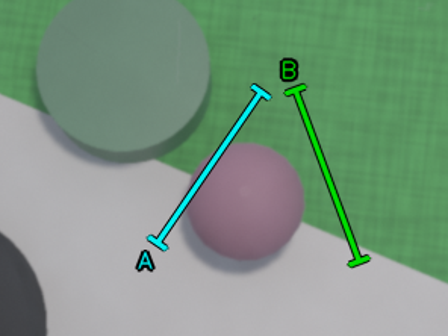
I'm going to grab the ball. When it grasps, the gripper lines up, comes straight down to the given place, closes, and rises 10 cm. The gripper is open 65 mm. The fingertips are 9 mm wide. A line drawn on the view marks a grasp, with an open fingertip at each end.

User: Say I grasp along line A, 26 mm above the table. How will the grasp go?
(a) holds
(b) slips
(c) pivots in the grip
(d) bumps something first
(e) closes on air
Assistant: b
